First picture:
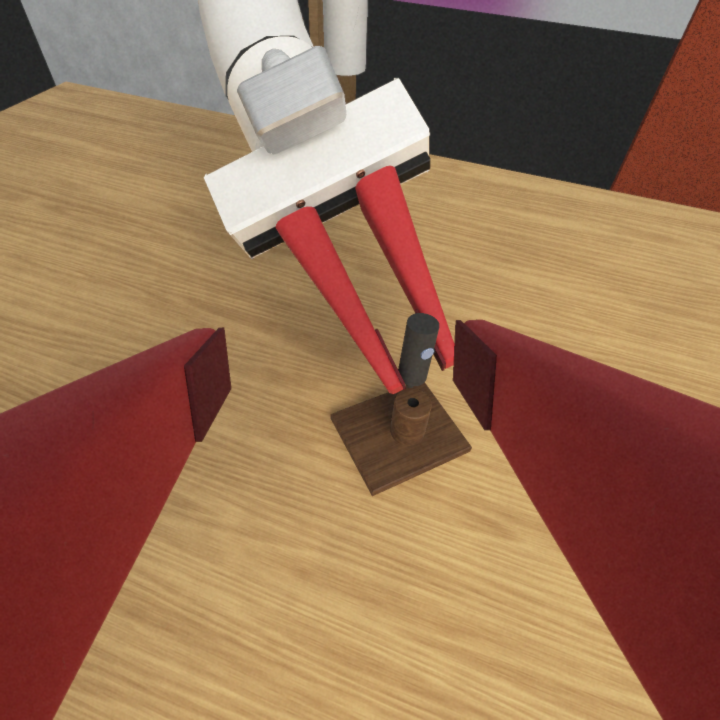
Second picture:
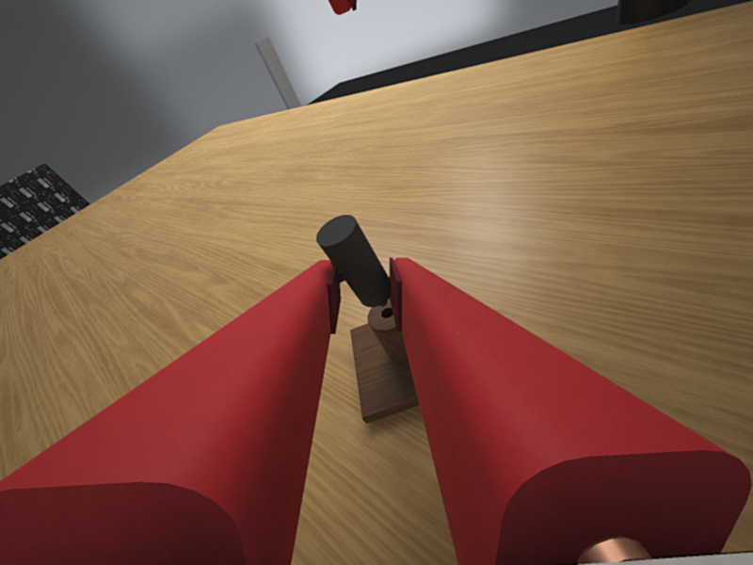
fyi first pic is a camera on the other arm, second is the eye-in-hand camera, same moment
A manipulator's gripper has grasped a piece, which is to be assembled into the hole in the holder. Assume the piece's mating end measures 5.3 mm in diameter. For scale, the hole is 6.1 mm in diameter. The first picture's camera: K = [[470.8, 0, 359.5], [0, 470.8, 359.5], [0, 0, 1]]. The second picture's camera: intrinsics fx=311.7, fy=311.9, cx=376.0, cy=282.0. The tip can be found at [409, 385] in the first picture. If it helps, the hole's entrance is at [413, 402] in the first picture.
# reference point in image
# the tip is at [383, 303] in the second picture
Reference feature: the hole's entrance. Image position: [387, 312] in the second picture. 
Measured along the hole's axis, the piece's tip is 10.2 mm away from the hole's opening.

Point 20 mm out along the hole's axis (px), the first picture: [418, 378]
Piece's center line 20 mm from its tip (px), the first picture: [416, 357]
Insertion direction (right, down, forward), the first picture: [-0.03, 0.65, 0.76]
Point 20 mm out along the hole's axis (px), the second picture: [371, 281]
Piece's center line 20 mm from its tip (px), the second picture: [363, 272]
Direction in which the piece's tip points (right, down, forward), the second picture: [0.39, 0.62, 0.68]
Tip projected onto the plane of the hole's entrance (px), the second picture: [391, 318]
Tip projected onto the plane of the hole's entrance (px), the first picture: [407, 397]
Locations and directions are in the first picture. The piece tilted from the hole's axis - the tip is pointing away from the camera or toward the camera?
Toward
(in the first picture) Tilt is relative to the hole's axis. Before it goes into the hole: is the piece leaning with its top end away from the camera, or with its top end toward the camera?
away
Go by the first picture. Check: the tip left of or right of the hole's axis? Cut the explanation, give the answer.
Left
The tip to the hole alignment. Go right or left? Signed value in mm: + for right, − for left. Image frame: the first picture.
3
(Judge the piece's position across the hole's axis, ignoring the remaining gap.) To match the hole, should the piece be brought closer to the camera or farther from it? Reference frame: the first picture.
Closer
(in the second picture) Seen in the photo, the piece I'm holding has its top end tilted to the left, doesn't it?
Yes
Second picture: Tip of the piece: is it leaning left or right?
Right.
